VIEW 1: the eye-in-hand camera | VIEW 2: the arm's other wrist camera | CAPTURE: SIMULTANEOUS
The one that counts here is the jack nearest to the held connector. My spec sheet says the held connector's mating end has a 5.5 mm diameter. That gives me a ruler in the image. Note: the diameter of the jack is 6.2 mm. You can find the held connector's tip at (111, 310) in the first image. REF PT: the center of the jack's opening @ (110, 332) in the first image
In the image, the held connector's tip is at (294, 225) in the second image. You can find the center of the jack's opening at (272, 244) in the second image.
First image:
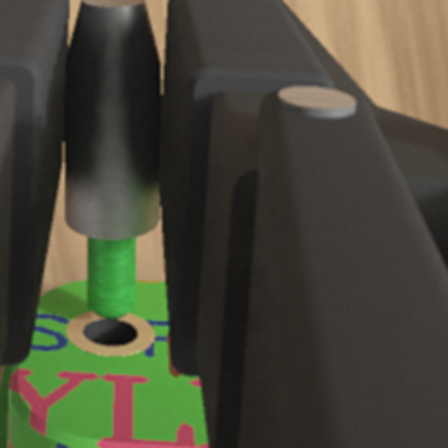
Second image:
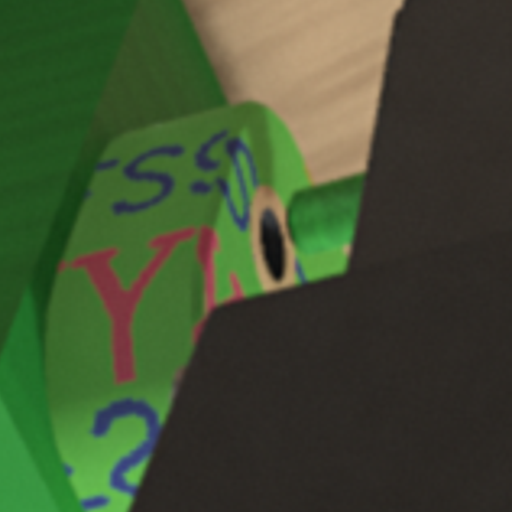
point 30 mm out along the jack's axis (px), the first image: (124, 69)
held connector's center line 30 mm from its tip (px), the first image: (112, 52)
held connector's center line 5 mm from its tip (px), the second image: (346, 210)
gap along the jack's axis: 2 mm
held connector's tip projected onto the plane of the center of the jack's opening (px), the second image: (276, 230)
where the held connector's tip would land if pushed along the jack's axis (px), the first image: (110, 324)
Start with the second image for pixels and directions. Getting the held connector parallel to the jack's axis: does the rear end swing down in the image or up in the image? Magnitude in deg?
down, 1 deg
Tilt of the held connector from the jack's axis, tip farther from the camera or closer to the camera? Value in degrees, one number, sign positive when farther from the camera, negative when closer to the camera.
3
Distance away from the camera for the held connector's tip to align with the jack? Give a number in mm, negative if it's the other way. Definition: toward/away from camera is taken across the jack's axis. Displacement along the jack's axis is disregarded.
-1
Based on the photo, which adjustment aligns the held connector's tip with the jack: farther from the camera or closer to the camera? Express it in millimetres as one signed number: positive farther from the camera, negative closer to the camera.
-1
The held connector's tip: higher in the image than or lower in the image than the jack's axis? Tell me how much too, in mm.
higher, 1 mm
